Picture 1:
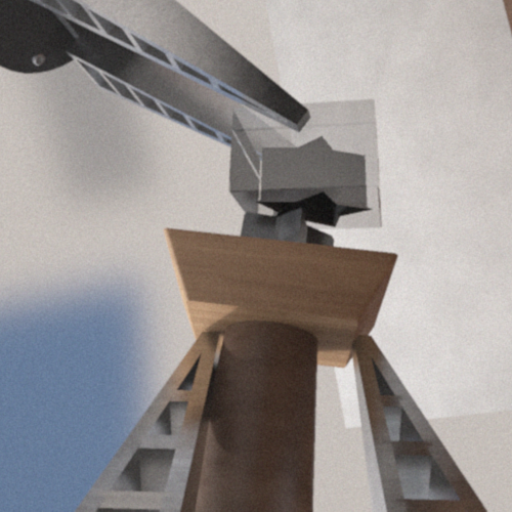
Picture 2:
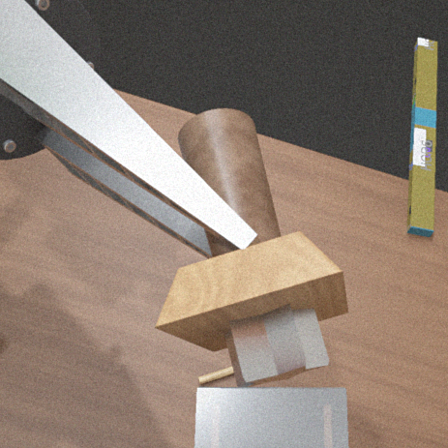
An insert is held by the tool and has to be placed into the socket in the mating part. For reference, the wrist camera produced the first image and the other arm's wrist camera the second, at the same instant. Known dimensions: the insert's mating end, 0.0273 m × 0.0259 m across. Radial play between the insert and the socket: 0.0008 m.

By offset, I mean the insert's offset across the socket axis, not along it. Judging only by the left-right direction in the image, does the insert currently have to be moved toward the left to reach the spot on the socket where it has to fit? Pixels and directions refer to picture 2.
Yes
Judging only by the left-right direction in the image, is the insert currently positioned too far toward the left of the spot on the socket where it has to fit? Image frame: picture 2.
No
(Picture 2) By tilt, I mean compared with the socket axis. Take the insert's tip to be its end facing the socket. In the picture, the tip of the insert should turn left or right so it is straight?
left
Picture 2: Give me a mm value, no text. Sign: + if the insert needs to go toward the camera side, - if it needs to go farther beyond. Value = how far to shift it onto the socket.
-7.9
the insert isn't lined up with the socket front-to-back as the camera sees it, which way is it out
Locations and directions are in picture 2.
forward, toward the camera
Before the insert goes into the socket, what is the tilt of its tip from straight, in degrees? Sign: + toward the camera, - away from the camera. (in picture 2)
-3°
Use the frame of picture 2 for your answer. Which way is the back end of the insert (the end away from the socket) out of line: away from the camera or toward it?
Toward it
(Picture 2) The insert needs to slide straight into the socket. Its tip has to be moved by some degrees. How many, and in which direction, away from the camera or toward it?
3 degrees, toward the camera.
